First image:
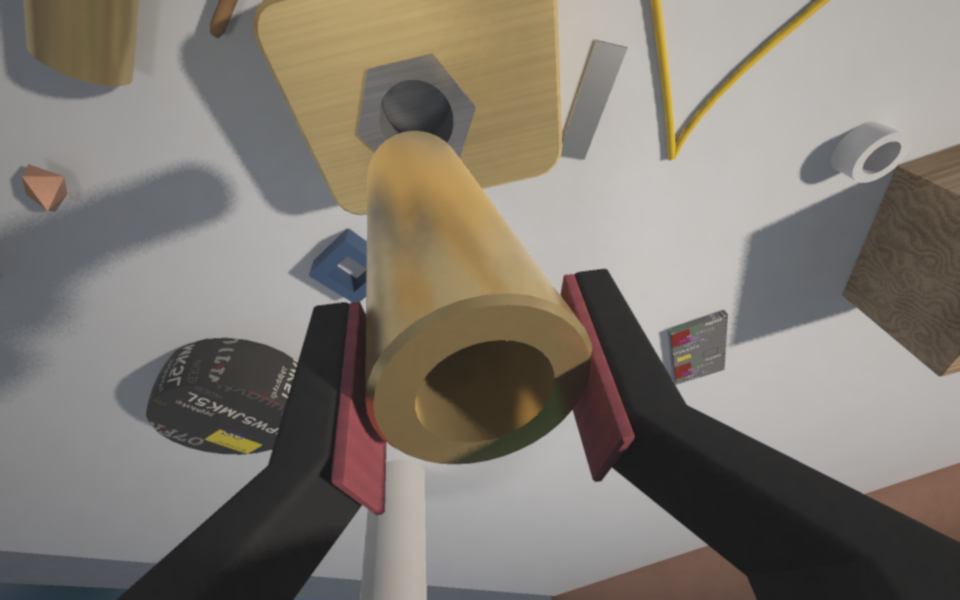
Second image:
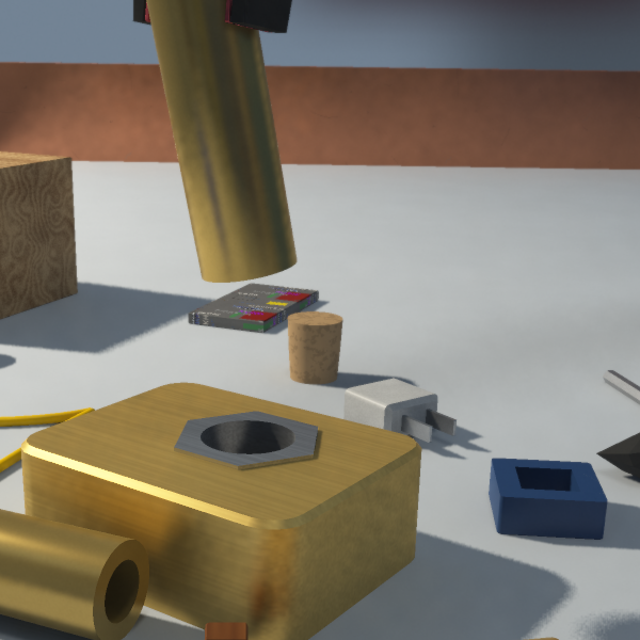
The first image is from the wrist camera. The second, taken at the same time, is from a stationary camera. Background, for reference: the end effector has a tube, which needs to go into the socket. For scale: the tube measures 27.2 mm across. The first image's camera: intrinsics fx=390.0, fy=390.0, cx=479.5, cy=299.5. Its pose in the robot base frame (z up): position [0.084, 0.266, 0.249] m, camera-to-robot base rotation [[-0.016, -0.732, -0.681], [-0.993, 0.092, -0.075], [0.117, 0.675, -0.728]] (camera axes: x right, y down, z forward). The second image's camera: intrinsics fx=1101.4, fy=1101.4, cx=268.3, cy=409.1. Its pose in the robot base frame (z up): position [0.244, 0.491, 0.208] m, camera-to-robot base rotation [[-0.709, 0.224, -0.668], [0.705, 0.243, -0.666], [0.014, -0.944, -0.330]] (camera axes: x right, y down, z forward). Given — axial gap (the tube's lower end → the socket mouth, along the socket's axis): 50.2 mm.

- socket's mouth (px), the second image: (248, 436)
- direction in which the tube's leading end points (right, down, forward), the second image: [0.17, 0.92, 0.34]
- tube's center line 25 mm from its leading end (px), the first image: (427, 214)
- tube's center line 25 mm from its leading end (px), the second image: (233, 179)
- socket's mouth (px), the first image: (416, 121)
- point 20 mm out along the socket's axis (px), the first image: (416, 141)
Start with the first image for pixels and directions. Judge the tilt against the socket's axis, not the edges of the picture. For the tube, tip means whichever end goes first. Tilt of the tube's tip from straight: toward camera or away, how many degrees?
Away, 9°
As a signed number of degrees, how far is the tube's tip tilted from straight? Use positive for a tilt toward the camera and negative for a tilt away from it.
-9°
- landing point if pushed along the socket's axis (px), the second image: (248, 436)
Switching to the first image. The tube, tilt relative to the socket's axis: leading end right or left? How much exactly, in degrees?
left, 6°
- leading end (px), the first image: (417, 182)
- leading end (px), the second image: (249, 268)
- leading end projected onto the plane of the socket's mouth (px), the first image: (417, 121)
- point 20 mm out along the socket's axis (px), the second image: (248, 371)
